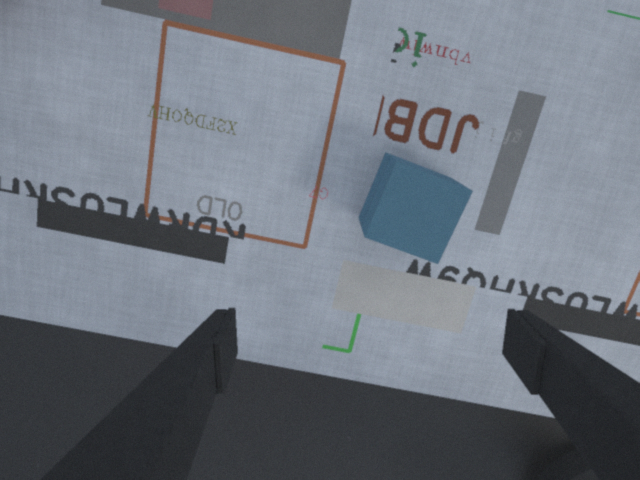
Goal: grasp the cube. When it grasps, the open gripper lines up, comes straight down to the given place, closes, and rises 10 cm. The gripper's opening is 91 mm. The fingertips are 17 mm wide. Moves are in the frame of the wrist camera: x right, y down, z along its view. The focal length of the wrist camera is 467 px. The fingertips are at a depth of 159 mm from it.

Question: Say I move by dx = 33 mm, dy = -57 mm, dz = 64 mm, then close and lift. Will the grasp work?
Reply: Yes

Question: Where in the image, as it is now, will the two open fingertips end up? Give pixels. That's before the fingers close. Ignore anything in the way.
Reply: (330, 184) and (520, 184)

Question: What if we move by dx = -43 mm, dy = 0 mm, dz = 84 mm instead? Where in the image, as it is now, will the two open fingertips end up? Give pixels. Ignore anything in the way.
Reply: (183, 299) and (358, 299)

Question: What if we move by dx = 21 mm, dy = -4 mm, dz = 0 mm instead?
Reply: (298, 318) and (565, 319)

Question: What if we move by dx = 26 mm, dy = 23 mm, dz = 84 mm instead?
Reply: (315, 342) and (490, 343)

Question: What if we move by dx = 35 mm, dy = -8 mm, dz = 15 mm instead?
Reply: (338, 300) and (581, 301)
